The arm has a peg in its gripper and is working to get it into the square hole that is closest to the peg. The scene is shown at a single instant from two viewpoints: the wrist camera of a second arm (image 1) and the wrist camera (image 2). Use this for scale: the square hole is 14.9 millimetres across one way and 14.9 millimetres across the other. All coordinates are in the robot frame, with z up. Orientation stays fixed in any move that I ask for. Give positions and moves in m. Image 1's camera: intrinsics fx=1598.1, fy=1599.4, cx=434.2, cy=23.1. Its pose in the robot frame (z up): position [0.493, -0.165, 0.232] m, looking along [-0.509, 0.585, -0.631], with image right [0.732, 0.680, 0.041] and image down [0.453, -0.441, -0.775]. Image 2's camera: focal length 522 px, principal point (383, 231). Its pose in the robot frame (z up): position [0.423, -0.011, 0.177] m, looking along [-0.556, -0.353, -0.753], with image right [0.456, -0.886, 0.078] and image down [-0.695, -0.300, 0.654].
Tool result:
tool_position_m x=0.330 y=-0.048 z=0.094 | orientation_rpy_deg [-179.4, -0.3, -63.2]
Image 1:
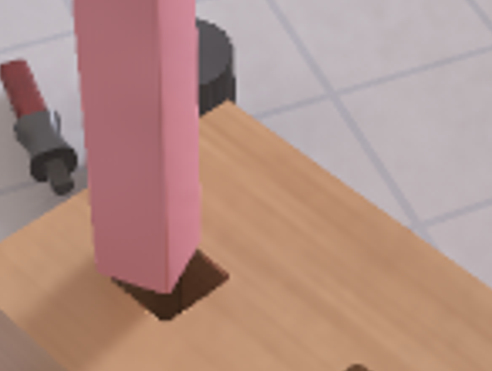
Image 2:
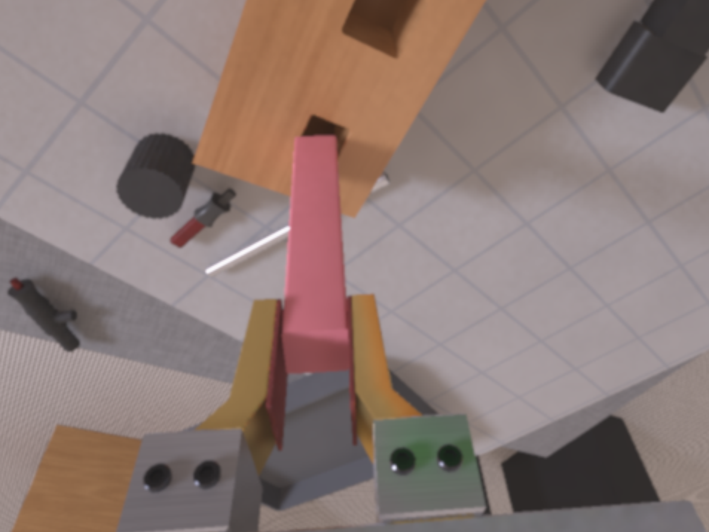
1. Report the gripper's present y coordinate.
-0.048

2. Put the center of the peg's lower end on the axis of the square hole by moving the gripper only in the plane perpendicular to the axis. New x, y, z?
x=0.336 y=-0.048 z=0.094
